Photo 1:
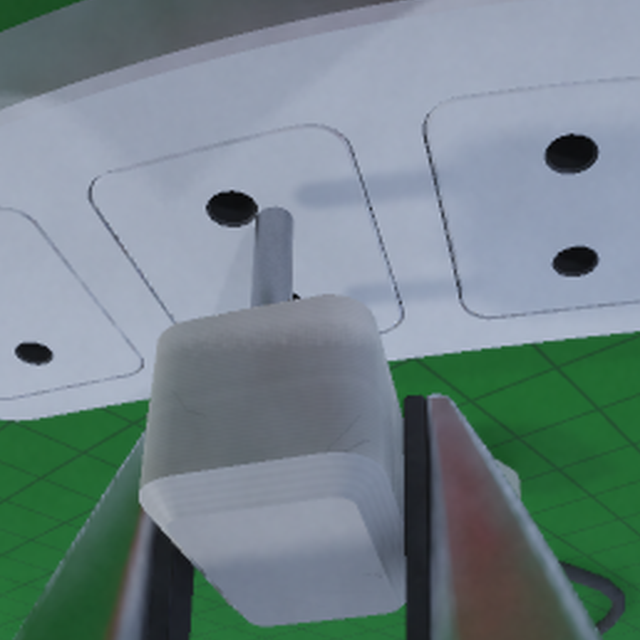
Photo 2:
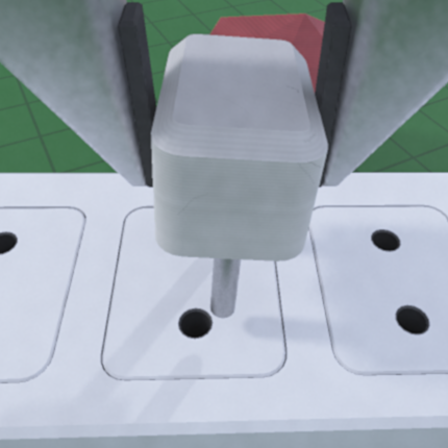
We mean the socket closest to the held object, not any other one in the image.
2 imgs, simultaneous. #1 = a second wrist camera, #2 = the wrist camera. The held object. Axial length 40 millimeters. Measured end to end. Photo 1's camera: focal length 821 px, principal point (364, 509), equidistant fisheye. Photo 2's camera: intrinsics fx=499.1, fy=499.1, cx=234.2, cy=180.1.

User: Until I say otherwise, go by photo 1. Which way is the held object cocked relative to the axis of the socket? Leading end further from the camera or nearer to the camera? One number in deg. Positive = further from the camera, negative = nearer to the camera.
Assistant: +5
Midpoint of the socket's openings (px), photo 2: (196, 279)

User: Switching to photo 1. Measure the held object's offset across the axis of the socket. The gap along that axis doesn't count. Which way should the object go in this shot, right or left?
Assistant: It should go left.

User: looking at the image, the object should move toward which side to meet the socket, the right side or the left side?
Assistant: the left side
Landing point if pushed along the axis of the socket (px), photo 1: (296, 252)
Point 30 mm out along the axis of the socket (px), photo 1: (243, 468)
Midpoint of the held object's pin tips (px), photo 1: (295, 274)
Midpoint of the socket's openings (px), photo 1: (257, 259)

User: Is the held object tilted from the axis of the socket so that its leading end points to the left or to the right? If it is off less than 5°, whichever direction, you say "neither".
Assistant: neither

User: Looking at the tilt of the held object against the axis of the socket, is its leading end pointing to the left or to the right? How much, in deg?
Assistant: 1° left
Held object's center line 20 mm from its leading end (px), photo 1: (294, 403)

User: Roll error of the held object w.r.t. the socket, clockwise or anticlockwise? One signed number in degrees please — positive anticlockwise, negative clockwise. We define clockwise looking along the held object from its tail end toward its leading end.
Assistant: -2

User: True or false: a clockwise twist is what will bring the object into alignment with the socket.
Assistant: False
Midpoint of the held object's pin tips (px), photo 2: (223, 267)
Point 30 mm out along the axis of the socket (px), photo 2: (192, 162)
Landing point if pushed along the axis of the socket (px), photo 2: (222, 279)
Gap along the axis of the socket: 3.6 mm

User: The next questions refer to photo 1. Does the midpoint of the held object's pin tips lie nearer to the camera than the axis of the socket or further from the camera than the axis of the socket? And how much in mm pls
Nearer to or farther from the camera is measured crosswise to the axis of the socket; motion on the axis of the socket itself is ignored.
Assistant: 1.7 mm nearer

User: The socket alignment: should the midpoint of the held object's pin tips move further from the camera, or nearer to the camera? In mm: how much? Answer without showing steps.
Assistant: 1.7 mm further

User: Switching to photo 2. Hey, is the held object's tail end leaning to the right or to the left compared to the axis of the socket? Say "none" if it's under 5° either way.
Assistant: none

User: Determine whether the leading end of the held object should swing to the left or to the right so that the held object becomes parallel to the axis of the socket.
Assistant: Right
